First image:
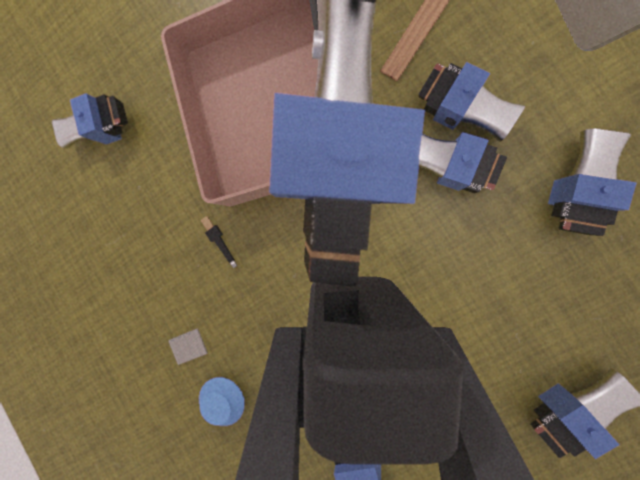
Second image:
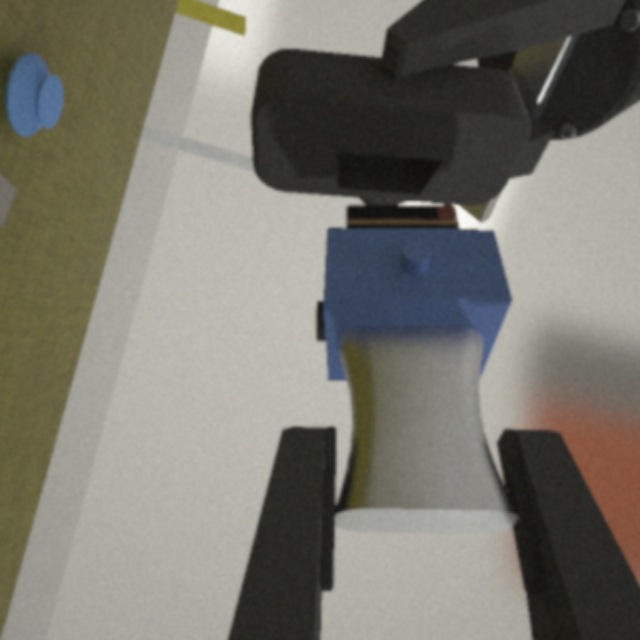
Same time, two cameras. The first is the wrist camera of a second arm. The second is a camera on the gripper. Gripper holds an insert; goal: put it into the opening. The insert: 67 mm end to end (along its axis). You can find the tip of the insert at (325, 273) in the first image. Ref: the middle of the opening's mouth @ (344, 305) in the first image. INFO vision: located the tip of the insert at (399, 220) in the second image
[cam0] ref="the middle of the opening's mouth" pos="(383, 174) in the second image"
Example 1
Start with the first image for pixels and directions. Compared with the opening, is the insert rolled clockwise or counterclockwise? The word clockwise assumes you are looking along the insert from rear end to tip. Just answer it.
counterclockwise

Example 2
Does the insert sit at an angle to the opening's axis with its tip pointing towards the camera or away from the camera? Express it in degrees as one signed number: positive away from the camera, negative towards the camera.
-2

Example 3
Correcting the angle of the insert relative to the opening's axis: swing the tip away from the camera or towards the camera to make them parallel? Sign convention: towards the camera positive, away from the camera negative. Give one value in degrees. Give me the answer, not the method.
-2

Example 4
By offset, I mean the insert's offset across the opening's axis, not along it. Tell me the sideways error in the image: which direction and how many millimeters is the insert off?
Left, 4.7 mm

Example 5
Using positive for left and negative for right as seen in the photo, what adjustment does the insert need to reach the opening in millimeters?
-4.7 mm

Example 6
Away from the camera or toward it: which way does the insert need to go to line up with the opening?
away

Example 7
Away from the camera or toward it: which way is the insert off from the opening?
toward
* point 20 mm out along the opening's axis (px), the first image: (345, 229)
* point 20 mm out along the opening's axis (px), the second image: (388, 237)
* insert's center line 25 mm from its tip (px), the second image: (406, 303)
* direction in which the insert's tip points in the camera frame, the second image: [0.02, -0.77, 0.64]
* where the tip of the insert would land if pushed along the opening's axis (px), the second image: (396, 191)
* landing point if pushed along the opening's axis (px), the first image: (325, 311)
